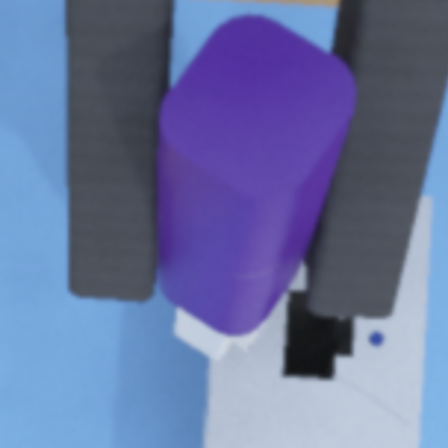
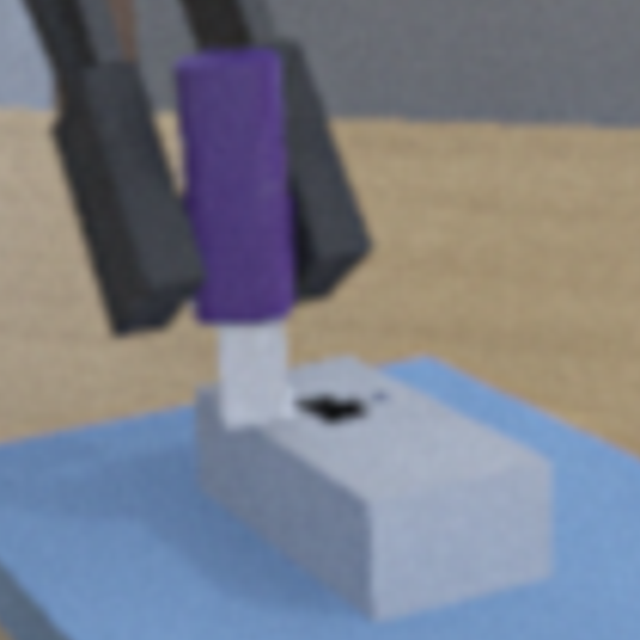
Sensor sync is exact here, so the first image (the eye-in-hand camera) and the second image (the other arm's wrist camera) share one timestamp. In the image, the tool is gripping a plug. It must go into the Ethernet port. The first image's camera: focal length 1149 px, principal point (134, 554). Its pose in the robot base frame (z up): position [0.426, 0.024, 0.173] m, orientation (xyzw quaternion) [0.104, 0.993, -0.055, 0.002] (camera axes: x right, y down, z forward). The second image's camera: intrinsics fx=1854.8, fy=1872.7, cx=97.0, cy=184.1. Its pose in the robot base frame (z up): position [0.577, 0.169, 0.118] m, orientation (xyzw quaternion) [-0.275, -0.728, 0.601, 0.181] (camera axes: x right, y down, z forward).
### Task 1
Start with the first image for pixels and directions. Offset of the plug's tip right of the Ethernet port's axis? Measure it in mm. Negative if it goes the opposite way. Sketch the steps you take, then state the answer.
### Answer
Leading end at (221, 313), Ethernet port at (311, 334)
Gap along the axis ≈ 0.9 mm
Pushed straight in, it lands at (220, 315)
Its miss has a component of 91.8 px left
Scale that way ≈ 7.69 px/mm
Offset = 91.8 / 7.69 = 11.9 mm
Answer: -11.9
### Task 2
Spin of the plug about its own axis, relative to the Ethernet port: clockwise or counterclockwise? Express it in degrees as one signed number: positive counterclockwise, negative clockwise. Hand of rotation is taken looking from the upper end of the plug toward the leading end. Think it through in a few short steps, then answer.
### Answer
Across its leading end, its midline runs from (193, 295) to (249, 331)
Matched to the Ethernet port, that would run from (187, 310) to (255, 315)
So it's rolled about 30° clockwise
Answer: -30
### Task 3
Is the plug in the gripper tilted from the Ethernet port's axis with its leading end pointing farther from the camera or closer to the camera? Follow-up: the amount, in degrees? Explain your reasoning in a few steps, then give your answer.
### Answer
If it were straight, the plug would be seen about 19° from end-on
It's seen about 20° from end-on
Its upper end leans 20 - 19 = 1° farther from the camera, so its leading end points closer to the camera
Answer: 1° closer
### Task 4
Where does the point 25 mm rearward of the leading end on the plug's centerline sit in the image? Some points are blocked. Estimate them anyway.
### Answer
(235, 232)
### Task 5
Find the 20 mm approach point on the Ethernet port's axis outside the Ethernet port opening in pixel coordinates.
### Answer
(335, 281)
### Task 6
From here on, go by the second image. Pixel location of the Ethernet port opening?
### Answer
(329, 409)
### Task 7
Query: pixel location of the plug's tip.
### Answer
(250, 414)
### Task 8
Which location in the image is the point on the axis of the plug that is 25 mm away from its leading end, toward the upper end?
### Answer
(238, 243)
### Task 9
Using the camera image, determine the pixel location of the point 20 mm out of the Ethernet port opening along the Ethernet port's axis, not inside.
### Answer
(323, 274)
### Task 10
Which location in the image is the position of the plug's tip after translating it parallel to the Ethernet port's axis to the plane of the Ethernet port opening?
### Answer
(250, 420)
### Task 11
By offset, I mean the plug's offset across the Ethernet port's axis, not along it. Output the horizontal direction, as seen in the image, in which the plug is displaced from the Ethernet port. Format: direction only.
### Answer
left
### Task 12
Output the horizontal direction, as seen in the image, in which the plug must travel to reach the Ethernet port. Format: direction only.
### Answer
right
